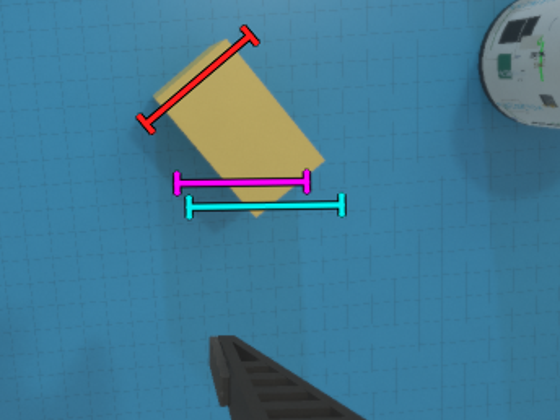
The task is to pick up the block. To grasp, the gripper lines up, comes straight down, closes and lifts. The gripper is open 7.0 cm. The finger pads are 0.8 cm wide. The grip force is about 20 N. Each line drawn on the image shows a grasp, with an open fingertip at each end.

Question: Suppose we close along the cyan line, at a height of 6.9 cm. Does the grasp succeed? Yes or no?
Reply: No
